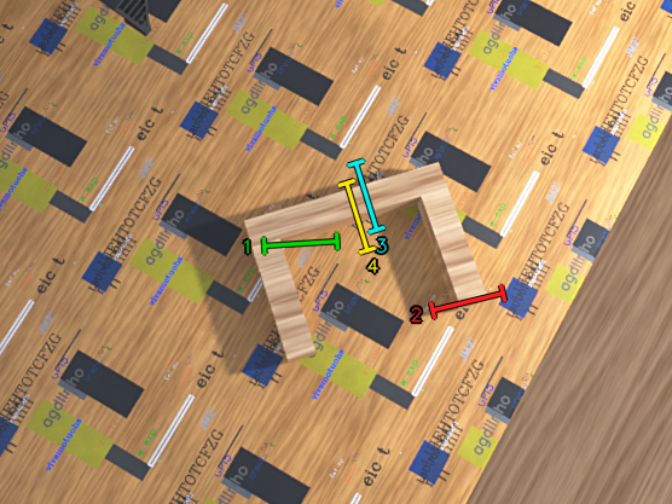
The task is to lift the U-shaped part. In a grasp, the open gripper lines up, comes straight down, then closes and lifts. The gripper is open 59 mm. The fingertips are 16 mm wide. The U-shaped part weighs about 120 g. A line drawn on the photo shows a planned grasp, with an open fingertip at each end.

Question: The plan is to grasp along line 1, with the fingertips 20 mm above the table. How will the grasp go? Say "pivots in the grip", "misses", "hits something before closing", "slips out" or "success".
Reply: hits something before closing
